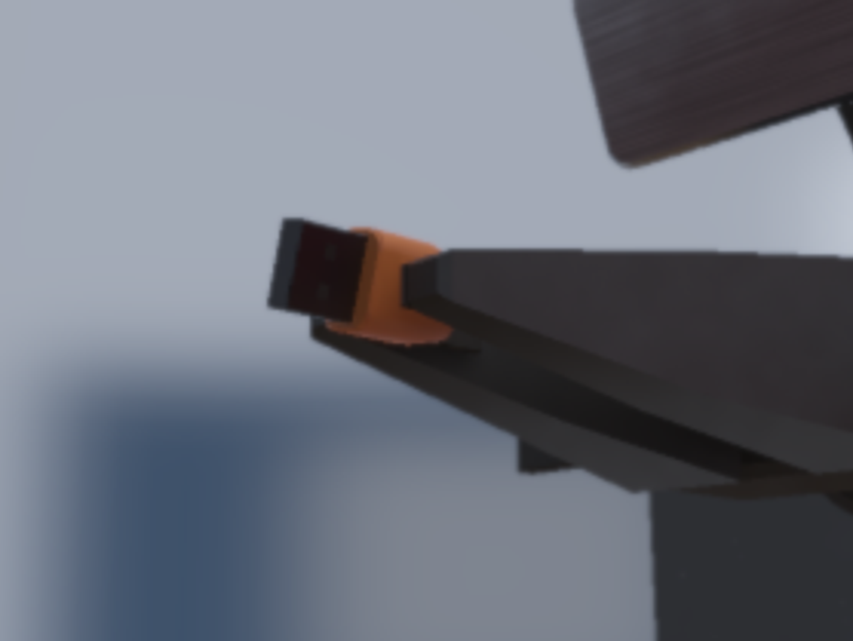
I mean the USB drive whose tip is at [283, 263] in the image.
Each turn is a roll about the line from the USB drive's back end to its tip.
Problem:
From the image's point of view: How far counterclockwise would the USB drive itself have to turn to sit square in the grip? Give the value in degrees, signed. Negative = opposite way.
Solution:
+15

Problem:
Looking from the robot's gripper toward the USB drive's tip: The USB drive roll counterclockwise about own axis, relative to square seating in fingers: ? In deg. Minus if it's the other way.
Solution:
+15

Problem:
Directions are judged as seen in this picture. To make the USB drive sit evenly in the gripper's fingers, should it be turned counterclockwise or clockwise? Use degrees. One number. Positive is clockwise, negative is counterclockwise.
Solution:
-15
